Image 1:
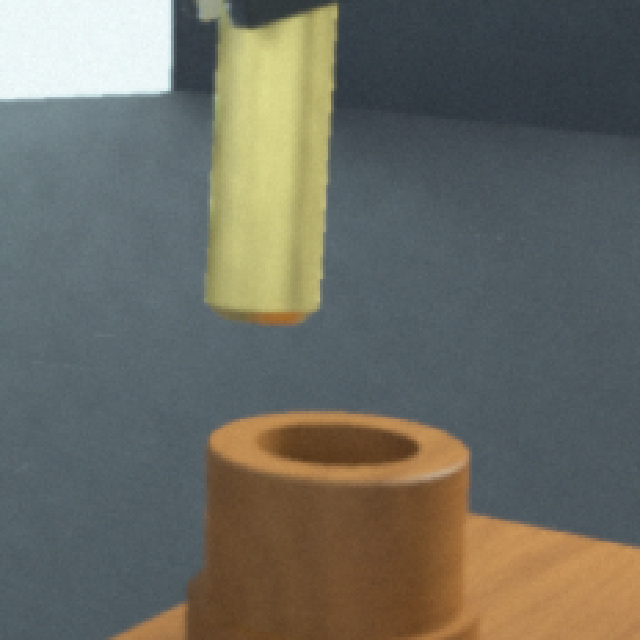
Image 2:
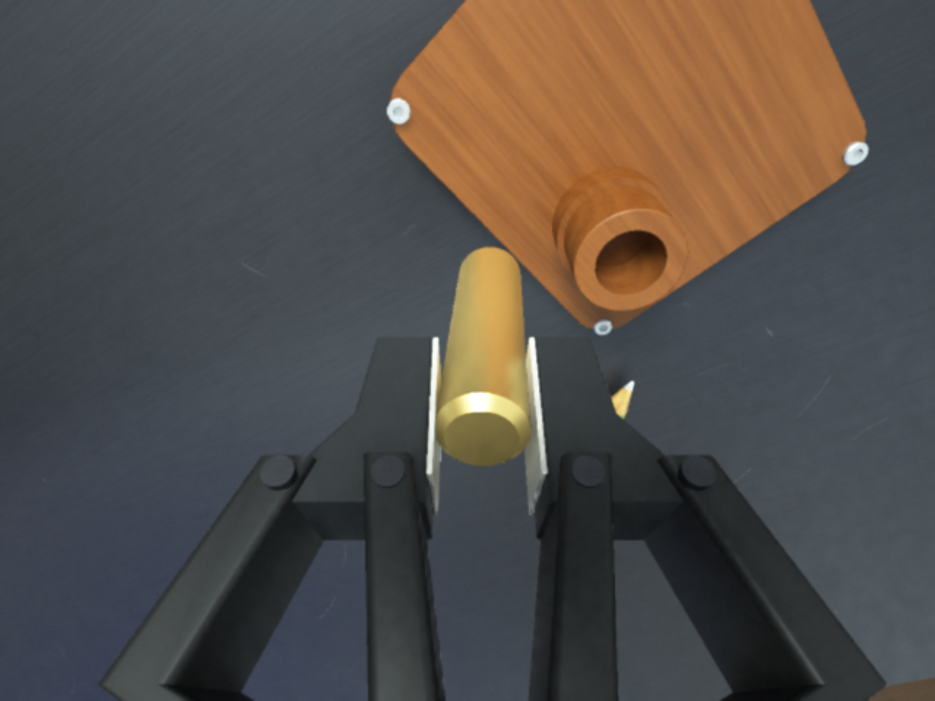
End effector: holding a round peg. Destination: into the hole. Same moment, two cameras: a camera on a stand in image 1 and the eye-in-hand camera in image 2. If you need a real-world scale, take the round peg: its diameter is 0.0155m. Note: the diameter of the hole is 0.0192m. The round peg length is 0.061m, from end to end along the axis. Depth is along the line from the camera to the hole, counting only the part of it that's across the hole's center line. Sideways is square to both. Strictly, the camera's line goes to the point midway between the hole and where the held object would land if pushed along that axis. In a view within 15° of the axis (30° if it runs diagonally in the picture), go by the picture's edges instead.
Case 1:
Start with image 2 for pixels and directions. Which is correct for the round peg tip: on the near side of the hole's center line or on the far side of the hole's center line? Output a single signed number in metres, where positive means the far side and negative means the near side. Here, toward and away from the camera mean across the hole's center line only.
-0.015

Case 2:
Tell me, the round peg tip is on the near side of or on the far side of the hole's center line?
near side

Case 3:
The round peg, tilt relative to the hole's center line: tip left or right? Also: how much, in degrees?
right, 2°

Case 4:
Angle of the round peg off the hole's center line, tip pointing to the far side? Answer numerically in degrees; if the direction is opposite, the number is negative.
4

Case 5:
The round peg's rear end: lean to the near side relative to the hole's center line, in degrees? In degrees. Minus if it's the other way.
4
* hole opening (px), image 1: x=337, y=443
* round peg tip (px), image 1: x=260, y=317
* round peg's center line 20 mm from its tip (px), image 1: x=269, y=171
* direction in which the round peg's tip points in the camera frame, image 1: [-0.05, 1.00, 0.06]
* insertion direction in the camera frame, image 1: [-0.02, 0.99, 0.13]
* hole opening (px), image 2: x=630, y=263
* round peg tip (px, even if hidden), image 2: x=489, y=273
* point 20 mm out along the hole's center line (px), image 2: x=652, y=302
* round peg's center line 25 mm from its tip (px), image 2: x=487, y=322
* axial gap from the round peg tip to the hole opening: 0.007 m
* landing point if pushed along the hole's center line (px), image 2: x=489, y=260
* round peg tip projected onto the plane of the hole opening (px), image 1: x=259, y=369

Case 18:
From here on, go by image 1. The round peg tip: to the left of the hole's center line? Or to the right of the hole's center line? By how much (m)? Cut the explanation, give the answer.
left, 0.010 m

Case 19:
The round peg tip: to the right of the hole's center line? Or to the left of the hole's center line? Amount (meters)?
left, 0.010 m

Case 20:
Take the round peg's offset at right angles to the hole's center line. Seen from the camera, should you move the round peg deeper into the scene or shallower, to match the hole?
Shallower

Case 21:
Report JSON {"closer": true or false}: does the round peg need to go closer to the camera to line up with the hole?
{"closer": true}
